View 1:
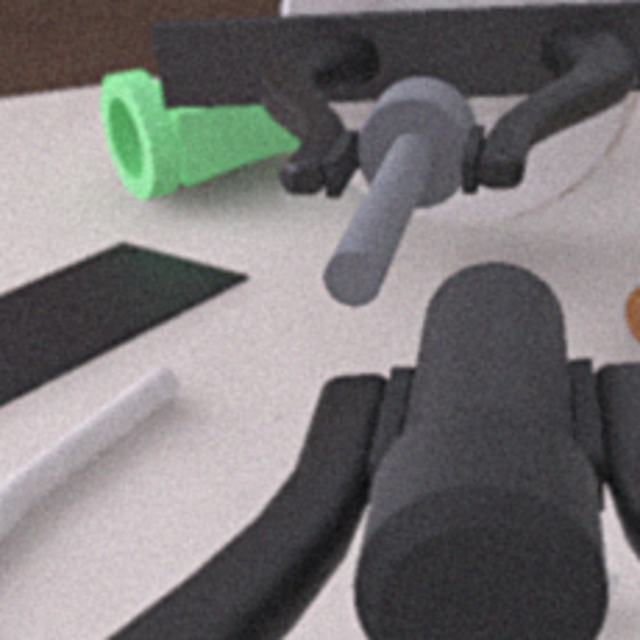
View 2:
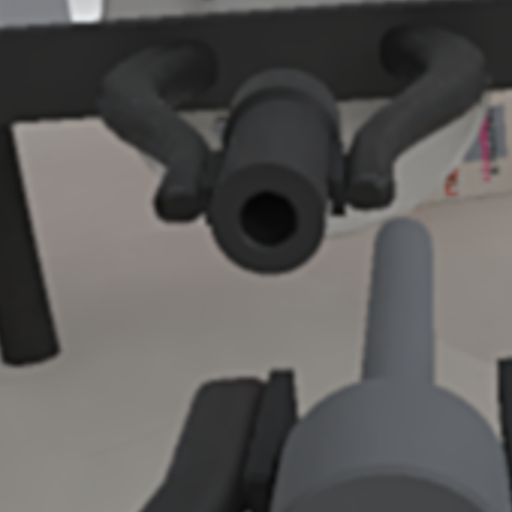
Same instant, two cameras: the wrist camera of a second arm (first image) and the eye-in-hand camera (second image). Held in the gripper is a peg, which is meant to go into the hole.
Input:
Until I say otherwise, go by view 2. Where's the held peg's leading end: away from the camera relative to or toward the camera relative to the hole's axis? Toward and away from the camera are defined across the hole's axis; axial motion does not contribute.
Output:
Toward
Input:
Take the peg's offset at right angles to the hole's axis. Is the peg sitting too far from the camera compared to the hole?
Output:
No
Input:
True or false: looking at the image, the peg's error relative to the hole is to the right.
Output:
True
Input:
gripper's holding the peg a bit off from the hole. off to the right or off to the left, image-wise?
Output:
to the right
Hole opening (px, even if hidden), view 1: x=494, y=329
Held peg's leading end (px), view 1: x=352, y=279
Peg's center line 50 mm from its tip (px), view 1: x=408, y=163
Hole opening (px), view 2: x=268, y=220
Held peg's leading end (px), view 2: x=403, y=245
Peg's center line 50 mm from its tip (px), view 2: x=395, y=446
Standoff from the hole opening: 14.9 mm
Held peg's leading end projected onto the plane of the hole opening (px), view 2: x=399, y=206
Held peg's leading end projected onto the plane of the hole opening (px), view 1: x=335, y=329
